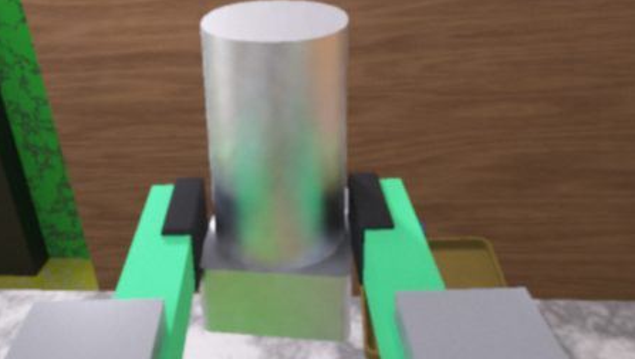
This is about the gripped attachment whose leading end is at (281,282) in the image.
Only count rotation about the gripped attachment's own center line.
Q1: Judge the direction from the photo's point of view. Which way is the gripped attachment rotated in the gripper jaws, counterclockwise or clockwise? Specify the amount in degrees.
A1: clockwise, 7°
